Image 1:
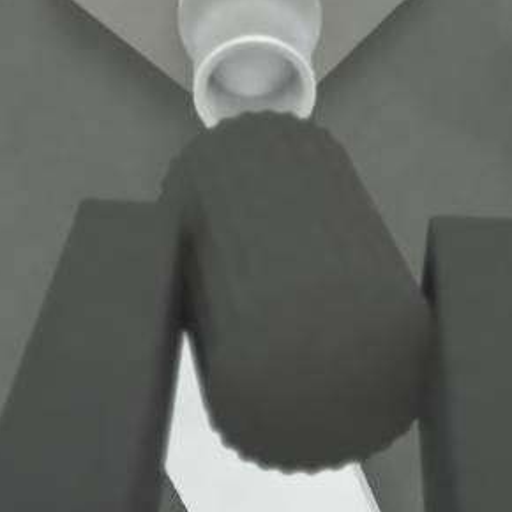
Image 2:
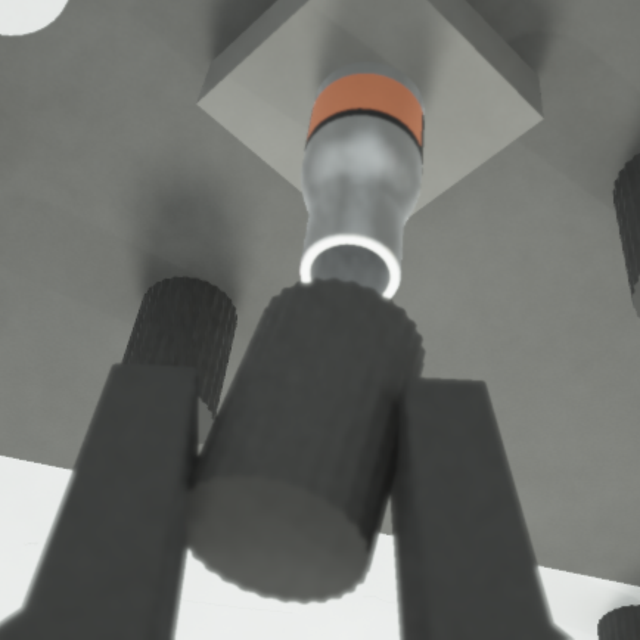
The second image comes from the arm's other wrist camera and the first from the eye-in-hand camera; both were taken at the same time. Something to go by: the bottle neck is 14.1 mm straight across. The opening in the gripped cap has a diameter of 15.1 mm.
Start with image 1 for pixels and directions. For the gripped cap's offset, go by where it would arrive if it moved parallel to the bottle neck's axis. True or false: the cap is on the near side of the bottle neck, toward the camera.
False

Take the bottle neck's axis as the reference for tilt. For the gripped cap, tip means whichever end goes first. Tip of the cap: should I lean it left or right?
Right.
